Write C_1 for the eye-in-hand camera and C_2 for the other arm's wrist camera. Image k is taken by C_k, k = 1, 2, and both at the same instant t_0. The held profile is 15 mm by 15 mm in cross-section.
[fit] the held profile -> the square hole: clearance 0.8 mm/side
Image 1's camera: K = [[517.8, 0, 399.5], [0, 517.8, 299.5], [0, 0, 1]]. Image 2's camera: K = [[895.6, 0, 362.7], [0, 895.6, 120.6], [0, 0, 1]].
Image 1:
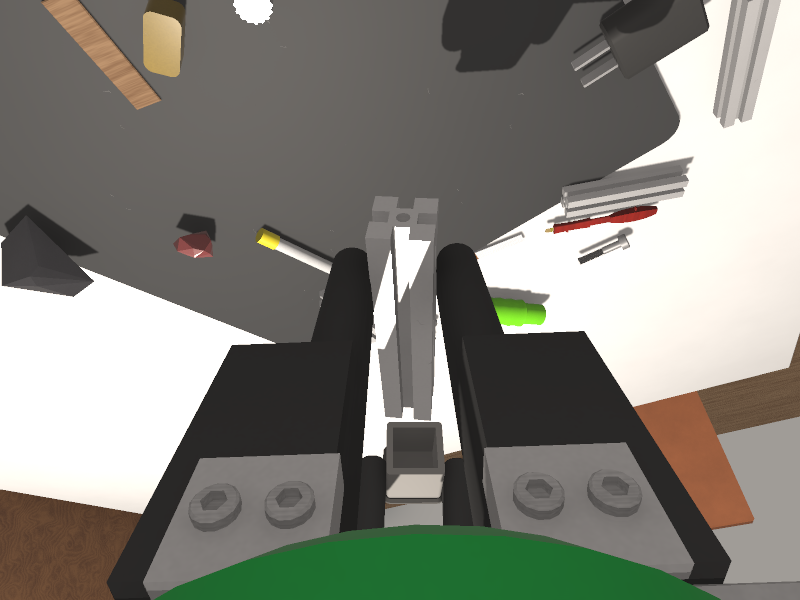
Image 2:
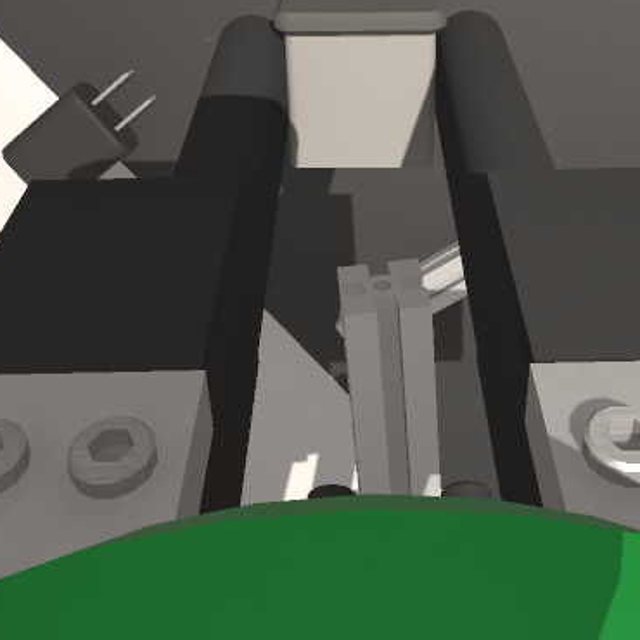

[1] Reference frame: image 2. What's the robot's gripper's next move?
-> Tilt the held profile's rear end 3.0 degrees left, pivoting on its tip. Roll it 7.4 degrees counterclockwise, as seen from its rear end. Shift the held profile 0.0028 m left and 0.0020 m toward the camera. Then guide it straight in.
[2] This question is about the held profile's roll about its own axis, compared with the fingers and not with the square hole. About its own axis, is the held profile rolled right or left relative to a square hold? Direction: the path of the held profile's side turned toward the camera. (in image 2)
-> Right
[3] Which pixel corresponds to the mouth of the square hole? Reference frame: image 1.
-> (415, 447)
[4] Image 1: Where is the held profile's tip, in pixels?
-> (410, 399)
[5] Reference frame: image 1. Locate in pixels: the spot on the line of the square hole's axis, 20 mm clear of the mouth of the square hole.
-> (417, 419)
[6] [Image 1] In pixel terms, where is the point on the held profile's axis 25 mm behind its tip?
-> (408, 355)
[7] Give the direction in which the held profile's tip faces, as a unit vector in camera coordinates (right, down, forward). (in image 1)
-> [0.04, 0.67, 0.74]
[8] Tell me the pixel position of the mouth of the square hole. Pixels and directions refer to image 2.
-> (363, 136)
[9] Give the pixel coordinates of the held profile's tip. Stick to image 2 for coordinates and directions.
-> (382, 285)
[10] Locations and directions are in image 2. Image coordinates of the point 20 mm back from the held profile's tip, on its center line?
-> (389, 376)
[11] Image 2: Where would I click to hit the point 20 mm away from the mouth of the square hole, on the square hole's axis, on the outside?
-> (365, 242)
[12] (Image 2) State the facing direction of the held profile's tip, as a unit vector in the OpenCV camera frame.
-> [-0.07, -0.91, -0.40]
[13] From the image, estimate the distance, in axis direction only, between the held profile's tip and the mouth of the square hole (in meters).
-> 0.0303
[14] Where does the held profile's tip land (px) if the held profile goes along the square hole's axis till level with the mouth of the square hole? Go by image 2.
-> (381, 131)
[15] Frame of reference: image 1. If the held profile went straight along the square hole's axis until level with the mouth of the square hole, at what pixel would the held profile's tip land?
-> (407, 442)
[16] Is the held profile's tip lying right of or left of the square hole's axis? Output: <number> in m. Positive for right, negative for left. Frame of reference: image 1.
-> -0.0029
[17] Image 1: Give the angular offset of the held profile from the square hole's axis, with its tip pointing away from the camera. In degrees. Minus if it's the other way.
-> +1.3
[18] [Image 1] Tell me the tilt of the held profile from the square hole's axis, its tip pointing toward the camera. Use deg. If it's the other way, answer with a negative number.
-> -1.3
